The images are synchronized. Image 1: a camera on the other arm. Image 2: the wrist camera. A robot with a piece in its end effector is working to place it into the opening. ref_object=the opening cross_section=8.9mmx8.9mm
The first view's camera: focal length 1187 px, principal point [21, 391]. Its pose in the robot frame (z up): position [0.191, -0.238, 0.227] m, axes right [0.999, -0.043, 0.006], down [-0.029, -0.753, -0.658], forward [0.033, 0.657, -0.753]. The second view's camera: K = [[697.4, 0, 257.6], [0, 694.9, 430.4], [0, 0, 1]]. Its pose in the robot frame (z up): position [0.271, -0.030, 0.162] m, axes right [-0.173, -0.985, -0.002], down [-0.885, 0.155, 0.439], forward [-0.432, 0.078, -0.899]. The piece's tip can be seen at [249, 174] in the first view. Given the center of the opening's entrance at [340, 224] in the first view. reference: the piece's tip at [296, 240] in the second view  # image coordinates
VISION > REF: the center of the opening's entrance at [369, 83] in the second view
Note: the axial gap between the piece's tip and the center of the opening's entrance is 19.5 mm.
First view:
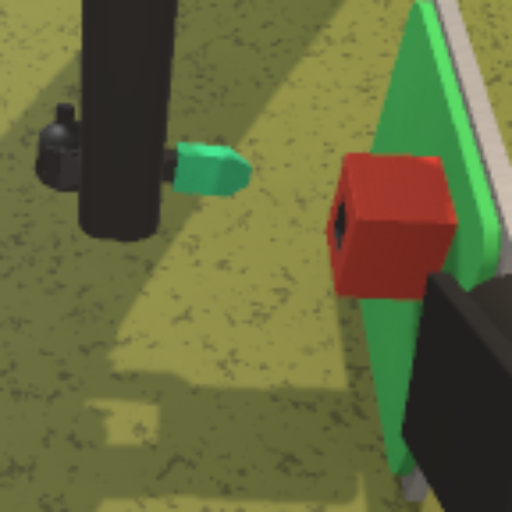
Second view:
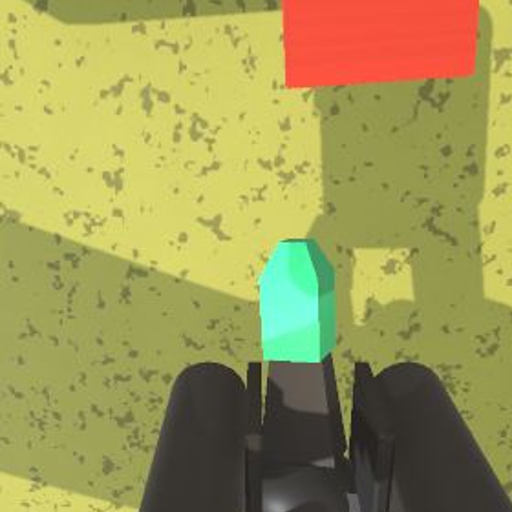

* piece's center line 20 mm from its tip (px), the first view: [159, 165]
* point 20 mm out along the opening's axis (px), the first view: [247, 220]
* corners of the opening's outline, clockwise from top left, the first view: [342, 195], [346, 222], [338, 254], [333, 226]
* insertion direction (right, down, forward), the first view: [1.00, 0.05, -0.04]
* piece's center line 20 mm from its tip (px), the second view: [301, 374]
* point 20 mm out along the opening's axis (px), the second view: [369, 233]
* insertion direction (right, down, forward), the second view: [-0.06, -0.90, -0.44]
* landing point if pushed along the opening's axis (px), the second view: [290, 88]
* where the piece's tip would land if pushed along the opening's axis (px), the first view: [338, 178]
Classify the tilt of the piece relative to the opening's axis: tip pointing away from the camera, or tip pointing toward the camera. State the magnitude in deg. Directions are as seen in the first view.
2° away
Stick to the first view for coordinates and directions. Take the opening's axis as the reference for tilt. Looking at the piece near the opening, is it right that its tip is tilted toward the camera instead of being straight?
No
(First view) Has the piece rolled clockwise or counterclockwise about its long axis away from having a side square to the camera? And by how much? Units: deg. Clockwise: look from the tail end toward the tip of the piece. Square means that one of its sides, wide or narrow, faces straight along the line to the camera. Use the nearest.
Can't tell exactly from this view: somewhere between 42° clockwise and 0°. I'd look again from closer, or from another side.
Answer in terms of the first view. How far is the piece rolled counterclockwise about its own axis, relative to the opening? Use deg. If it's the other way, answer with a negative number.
21
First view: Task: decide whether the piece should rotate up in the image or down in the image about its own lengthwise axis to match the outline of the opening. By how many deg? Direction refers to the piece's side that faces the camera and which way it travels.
21° down
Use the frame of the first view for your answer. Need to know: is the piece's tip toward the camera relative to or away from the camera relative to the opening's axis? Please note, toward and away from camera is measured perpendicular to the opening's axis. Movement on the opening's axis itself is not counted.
away
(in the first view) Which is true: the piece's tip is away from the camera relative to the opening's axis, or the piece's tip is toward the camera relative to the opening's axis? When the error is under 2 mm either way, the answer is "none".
away
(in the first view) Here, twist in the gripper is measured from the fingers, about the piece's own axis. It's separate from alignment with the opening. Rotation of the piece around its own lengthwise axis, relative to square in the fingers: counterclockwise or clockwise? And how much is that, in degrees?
21° counterclockwise
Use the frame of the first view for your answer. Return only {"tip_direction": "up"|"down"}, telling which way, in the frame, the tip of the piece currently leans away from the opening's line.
{"tip_direction": "down"}
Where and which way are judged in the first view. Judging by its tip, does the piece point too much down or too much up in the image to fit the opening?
down
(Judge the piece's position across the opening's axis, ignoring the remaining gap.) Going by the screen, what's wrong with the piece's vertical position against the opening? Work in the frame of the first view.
It's high
